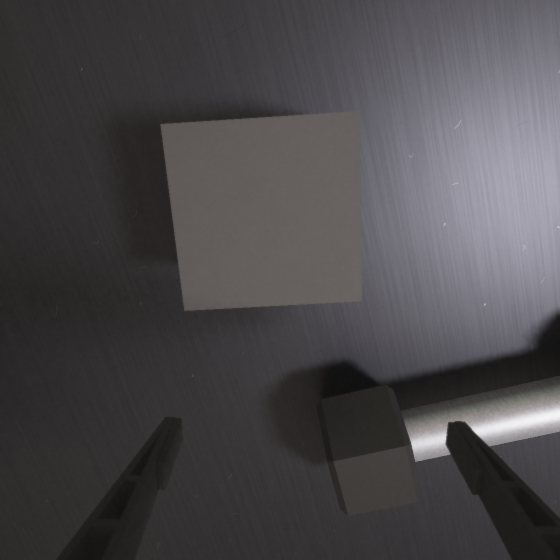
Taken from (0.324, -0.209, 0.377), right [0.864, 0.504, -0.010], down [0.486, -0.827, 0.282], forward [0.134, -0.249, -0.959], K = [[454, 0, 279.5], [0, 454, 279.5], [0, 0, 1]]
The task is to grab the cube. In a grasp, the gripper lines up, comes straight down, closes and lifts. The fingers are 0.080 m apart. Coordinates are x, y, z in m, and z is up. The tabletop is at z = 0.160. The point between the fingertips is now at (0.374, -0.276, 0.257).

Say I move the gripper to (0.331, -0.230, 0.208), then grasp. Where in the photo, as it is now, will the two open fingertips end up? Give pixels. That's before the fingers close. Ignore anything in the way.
(163, 206) and (378, 208)

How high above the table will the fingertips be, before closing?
0.048 m

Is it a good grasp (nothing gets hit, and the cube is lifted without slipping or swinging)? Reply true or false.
true
